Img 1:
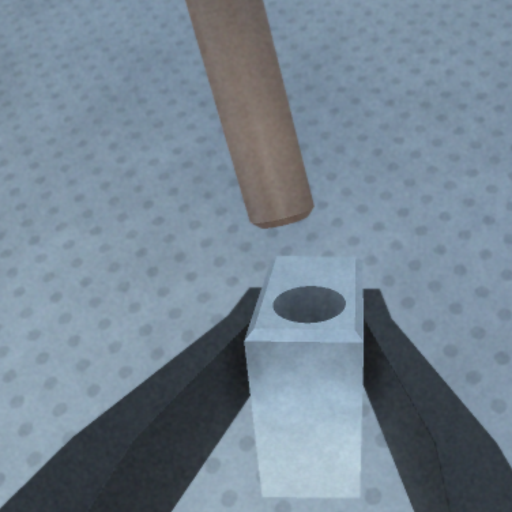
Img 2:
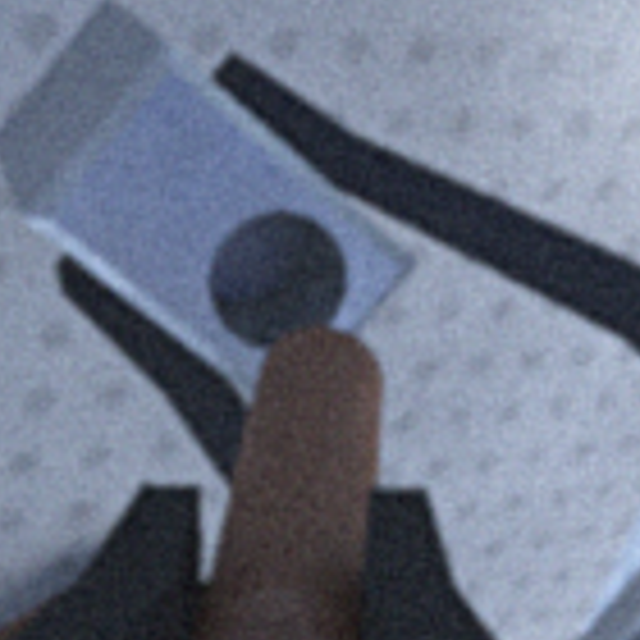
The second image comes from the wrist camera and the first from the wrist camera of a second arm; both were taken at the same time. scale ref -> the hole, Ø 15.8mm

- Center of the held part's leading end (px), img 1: x=284, y=221
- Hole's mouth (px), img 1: x=309, y=303
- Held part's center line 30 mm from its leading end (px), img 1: x=238, y=52
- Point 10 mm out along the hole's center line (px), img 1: x=308, y=261
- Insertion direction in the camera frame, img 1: [-0.02, 0.86, 0.51]
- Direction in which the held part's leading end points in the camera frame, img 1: [0.22, 0.92, 0.33]
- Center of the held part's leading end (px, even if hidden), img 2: x=321, y=380
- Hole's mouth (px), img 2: x=279, y=281
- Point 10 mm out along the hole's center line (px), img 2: x=300, y=305
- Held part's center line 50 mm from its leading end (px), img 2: x=285, y=611
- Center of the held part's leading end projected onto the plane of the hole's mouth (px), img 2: x=277, y=326
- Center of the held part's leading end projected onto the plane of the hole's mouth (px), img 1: x=289, y=311

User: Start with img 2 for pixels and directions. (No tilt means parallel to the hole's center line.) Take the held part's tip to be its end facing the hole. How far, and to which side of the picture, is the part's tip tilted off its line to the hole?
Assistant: 17° to the right

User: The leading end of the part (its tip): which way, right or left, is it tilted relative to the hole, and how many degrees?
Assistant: Right, 17°

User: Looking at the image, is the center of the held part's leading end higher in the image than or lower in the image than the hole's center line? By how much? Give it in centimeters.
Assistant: Lower, 0.51 cm

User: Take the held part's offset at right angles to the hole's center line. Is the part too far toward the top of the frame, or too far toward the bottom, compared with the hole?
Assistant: Too far toward the bottom

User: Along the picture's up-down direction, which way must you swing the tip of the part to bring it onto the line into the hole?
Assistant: Downward

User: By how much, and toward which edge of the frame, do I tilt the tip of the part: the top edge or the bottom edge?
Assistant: 2° toward the bottom edge

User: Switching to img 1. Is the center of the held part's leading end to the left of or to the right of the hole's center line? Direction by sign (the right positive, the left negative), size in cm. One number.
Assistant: -0.43

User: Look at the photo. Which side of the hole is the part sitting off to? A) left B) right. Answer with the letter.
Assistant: A

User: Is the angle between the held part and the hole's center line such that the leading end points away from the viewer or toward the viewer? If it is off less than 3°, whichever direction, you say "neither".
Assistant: Toward

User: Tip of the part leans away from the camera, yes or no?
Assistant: No
